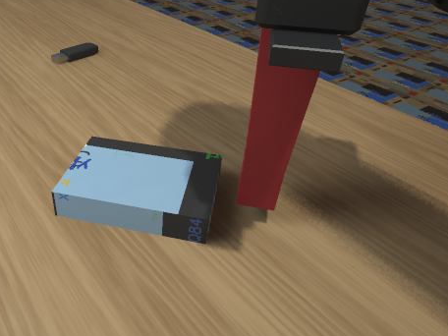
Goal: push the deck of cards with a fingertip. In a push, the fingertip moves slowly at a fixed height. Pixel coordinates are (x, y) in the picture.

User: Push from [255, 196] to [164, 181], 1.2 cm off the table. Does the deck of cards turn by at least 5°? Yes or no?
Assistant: No
